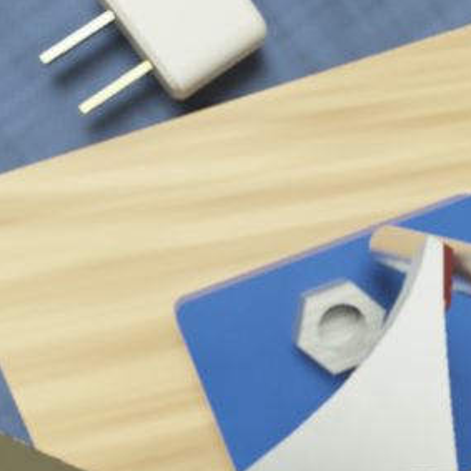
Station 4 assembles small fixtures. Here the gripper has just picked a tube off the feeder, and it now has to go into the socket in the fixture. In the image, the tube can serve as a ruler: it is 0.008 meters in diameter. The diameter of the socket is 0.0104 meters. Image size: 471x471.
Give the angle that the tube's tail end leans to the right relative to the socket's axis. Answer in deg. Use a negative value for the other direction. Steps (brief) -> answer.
Tip at (389, 245)
30 mm back along its center line: (439, 261)
If it were straight, that would be at (432, 255)
The difference has a component of 6.4 px to the right
At about 5.68 px/mm, that's 6.4 / 5.68 = 1.1 mm
Its tail end leans asin(1.1 / 30) = 2° that way, so its tip points to the left
Answer: 2
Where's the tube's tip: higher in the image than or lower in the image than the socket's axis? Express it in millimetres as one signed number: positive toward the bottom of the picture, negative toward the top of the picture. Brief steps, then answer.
Tip at (389, 245), socket at (342, 328)
Gap along the axis ≈ 8.9 mm
Pushed straight in, it lands at (378, 243)
Its miss has a component of 83.8 px toward the top of the picture
Scale that way ≈ 4.83 px/mm
Offset = 83.8 / 4.83 = 17.3 mm
Answer: -17.3
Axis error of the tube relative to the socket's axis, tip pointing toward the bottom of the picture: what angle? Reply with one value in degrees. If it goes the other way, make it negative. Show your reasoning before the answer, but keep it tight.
Tip at (389, 245)
30 mm back along its center line: (439, 261)
If it were straight, that would be at (432, 255)
The difference has a component of 5.3 px toward the bottom of the picture
At about 5.93 px/mm, that's 5.3 / 5.93 = 0.9 mm
Its tail end leans asin(0.9 / 30) = 2° that way, so its tip points toward the top of the picture
Answer: -2
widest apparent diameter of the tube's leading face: 40 px
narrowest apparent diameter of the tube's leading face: 38 px
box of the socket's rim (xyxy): [317, 303, 367, 353]
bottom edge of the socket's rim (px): (342, 353)
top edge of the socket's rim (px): (342, 303)
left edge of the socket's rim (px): (317, 329)
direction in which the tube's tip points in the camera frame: [-0.35, -0.11, 0.93]
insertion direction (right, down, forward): [-0.31, -0.08, 0.95]
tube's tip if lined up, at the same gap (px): (351, 334)
